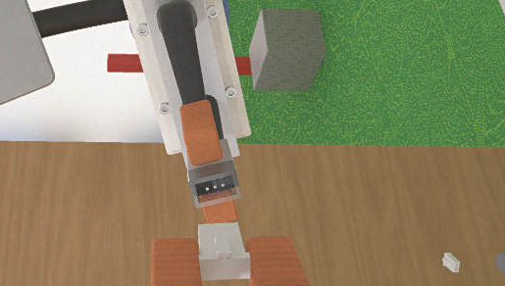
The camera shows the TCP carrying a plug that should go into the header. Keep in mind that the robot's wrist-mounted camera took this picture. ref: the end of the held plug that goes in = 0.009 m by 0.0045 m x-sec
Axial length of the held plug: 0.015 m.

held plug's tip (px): [217, 231]
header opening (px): [215, 189]
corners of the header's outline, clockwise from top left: [193, 184], [232, 175], [236, 194], [198, 203]
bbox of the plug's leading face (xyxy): [197, 221, 237, 240]
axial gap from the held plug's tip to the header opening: 16 mm
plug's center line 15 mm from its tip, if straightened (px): [223, 265]
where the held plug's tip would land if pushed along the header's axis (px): [212, 202]
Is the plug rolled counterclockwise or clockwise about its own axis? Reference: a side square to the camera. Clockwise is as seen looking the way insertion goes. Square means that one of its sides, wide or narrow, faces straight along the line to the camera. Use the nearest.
clockwise
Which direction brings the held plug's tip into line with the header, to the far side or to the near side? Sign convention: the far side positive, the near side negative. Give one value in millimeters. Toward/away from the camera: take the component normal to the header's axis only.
-3
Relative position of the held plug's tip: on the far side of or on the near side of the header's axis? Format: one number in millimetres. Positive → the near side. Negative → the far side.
-3
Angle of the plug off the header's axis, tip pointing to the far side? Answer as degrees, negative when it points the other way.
-3
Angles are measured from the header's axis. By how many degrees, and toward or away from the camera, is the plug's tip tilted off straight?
3 degrees, toward the camera.
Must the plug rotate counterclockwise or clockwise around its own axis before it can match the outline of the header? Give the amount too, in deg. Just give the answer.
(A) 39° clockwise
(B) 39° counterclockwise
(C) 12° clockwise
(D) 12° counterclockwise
D
